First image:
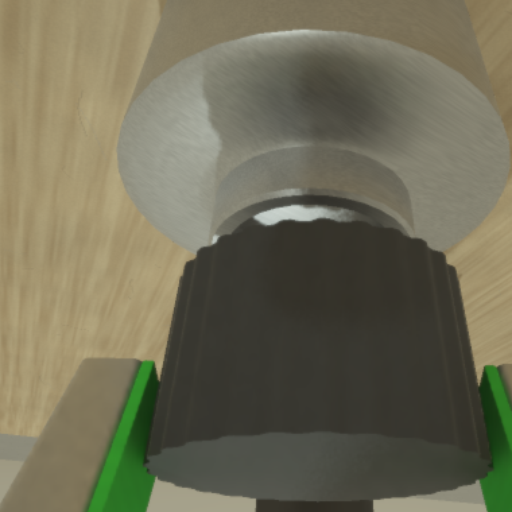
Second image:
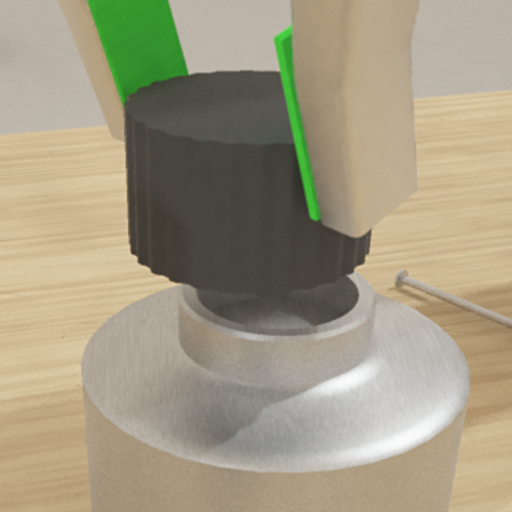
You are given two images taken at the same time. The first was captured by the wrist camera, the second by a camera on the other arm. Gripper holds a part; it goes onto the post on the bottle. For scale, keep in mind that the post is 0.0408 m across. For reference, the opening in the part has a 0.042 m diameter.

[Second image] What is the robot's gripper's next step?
Move the part 6 mm to the right and 4 mm further from the camera. Then guide it straight on.
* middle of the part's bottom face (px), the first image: (319, 295)
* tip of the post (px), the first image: (312, 255)
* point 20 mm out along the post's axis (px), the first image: (309, 356)
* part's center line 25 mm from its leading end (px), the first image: (318, 461)
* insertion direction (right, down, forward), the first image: [0.01, -0.75, 0.66]
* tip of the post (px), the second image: (277, 290)
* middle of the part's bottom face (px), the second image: (248, 241)
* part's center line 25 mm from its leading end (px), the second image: (253, 113)
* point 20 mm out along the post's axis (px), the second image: (281, 196)
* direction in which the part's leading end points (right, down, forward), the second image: [0.00, 0.83, 0.56]
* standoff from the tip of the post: 12 mm
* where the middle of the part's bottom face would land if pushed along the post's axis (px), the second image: (247, 297)
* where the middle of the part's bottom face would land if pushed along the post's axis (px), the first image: (320, 235)
